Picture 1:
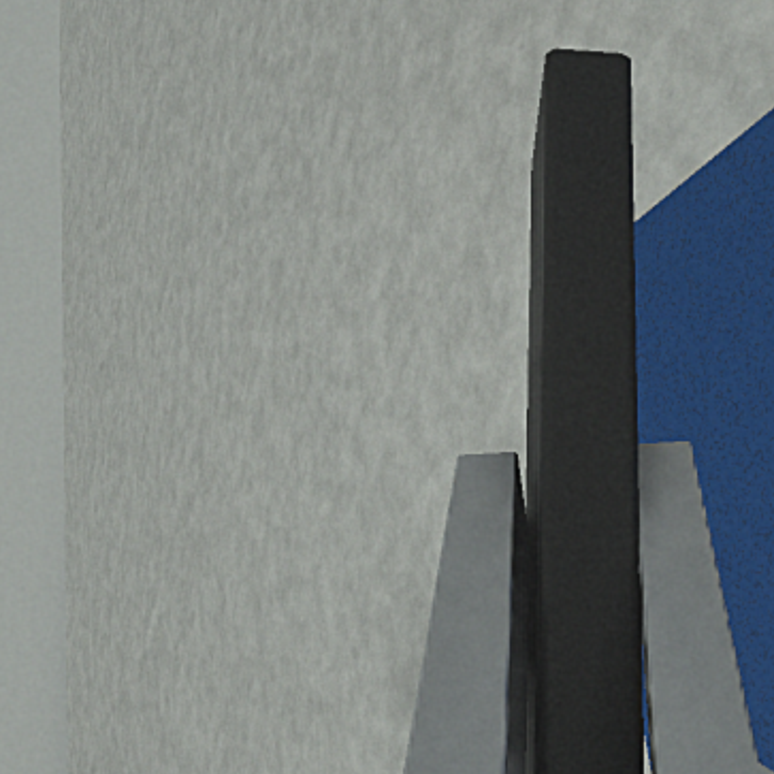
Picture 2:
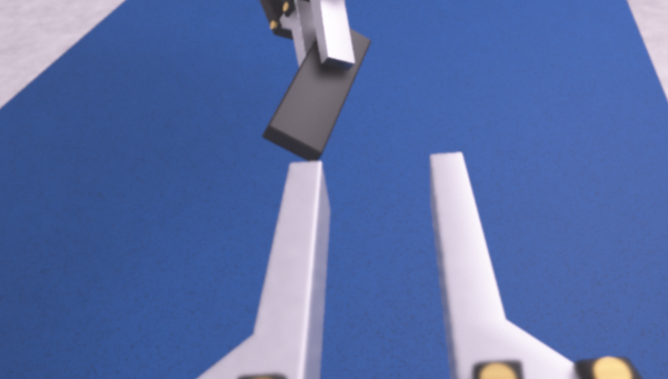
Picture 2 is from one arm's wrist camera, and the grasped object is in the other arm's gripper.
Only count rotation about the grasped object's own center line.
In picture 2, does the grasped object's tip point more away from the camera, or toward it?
toward

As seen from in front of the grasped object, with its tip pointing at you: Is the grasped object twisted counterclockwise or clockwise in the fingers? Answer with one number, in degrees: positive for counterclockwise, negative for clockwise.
9

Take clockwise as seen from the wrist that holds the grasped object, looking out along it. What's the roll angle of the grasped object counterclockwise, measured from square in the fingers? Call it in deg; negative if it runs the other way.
-9
